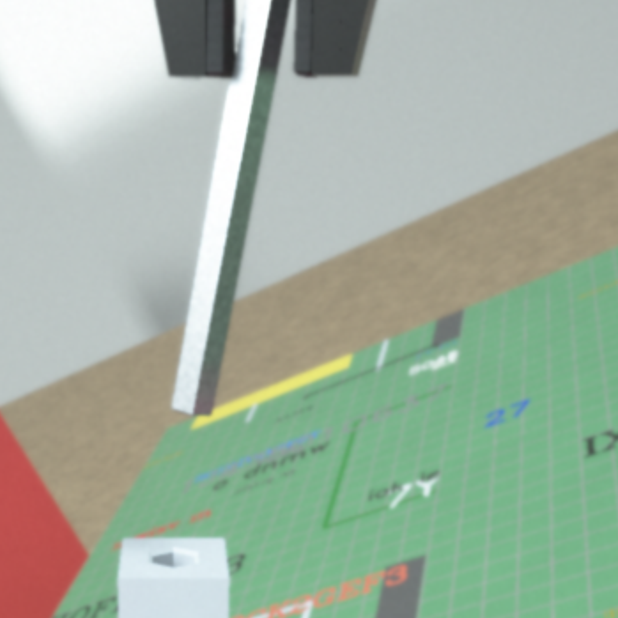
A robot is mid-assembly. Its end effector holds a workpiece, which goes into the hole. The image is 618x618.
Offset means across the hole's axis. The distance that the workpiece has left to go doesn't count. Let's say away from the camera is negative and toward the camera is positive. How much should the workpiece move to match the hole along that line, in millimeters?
+1.2 mm
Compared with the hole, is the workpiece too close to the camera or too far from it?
Too far
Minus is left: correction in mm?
-1.8 mm
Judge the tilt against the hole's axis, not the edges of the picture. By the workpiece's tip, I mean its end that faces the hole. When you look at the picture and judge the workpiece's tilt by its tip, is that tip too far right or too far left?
The tip is too far left.
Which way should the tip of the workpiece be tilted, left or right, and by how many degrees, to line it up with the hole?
Right, 10 degrees
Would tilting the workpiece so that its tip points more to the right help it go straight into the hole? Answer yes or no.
yes
